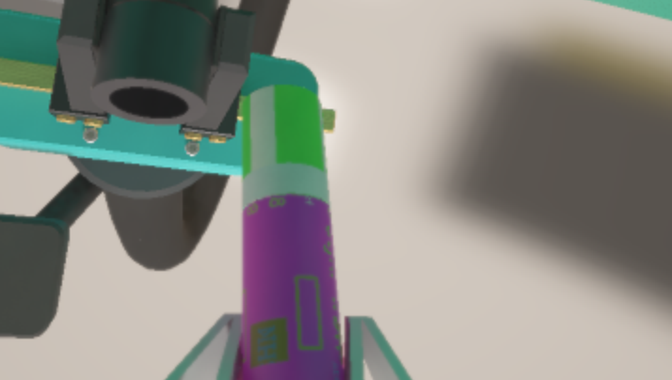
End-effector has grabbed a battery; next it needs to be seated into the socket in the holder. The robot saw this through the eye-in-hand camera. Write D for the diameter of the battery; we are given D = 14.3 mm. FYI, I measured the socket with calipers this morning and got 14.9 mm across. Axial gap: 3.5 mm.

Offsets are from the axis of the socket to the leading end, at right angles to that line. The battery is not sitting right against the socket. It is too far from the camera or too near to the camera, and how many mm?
Too near to the camera, by 13 mm.

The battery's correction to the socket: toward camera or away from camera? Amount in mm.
Away from camera, 13 mm.
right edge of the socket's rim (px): [188, 107]
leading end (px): [281, 106]
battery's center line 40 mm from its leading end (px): [291, 334]

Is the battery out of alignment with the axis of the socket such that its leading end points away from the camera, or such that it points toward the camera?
away

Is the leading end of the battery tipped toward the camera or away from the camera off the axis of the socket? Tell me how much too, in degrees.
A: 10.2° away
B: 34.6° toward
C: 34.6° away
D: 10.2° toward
A
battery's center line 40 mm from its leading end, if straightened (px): [267, 341]
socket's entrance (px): [149, 103]

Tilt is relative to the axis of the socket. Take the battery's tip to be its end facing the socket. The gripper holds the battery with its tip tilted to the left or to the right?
The tip is tilted to the left.

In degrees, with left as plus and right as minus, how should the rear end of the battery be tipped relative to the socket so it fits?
+3.9°
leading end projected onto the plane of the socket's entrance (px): [282, 88]
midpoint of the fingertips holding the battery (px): [297, 330]
